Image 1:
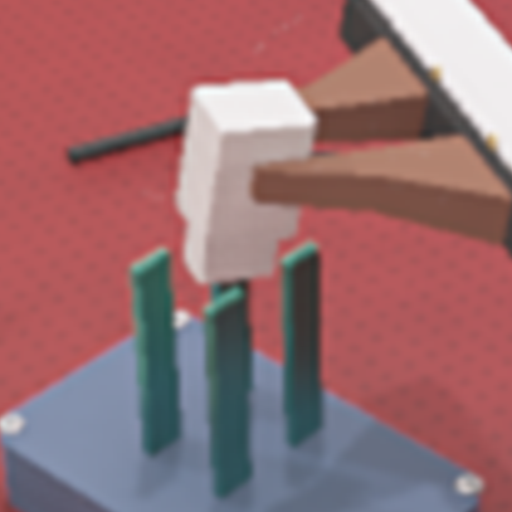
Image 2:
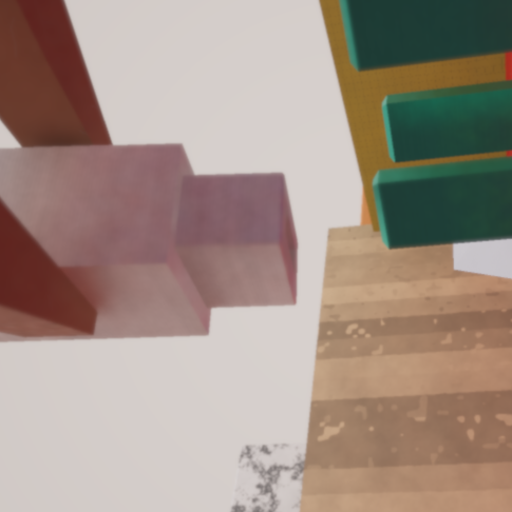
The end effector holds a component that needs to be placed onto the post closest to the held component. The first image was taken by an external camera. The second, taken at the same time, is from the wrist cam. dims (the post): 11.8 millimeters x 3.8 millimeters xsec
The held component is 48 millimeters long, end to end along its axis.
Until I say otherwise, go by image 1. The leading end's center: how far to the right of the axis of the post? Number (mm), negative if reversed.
1.6

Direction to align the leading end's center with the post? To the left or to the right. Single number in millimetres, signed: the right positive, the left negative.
-1.6

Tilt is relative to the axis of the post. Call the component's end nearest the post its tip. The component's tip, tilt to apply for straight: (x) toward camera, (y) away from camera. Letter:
y

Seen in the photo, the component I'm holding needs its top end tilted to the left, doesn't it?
Yes

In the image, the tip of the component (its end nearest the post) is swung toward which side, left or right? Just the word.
left

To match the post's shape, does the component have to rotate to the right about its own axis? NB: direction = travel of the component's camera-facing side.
Yes

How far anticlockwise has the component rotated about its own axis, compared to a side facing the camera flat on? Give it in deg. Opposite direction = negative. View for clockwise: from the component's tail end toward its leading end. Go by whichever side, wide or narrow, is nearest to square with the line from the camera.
26.0

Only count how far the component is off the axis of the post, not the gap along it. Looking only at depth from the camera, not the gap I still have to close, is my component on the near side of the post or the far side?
It's on the near side.

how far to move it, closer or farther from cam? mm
farther, 3.9 mm
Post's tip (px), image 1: [223, 298]
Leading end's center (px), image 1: [228, 266]
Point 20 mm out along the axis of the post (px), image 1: [220, 235]
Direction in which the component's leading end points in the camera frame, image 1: [-0.22, 0.84, 0.50]
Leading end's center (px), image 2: [290, 242]
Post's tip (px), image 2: [377, 211]
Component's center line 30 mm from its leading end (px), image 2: [88, 248]
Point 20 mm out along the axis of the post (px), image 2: [249, 223]
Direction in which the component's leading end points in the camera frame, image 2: [1.00, -0.03, 0.01]
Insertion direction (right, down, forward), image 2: [0.99, -0.08, -0.15]
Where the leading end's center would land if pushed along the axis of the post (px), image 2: [377, 234]
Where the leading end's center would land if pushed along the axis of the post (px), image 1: [230, 307]
